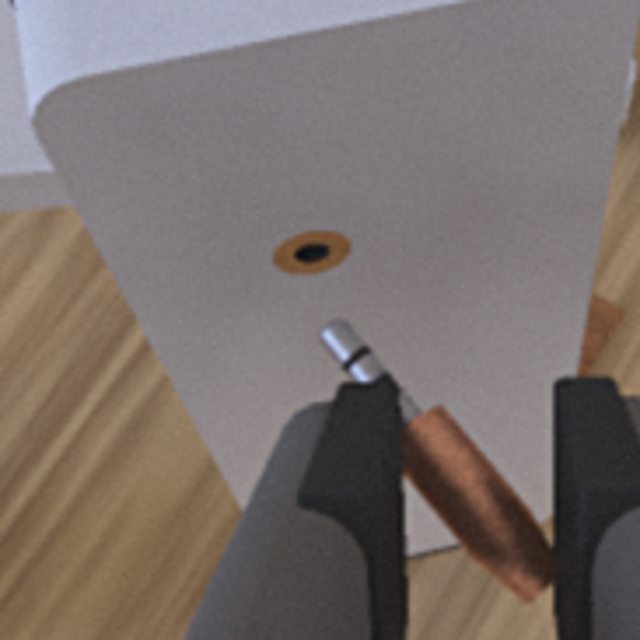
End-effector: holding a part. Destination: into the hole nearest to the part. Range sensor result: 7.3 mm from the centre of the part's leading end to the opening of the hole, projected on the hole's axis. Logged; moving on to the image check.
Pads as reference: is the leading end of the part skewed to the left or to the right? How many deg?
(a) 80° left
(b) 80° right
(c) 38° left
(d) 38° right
c
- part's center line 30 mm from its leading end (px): (514, 549)
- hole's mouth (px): (312, 252)
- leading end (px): (330, 326)

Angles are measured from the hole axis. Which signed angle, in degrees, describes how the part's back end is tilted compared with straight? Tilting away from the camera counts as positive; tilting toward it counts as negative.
+8°

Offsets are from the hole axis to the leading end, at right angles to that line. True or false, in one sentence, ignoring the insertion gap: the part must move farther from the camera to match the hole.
False, it must not move farther from the camera.
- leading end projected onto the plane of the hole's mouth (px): (316, 266)
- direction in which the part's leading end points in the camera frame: [-0.63, -0.76, 0.14]
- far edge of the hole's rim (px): (314, 262)
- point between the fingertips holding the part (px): (479, 501)
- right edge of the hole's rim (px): (331, 249)
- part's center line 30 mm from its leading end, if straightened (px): (392, 600)
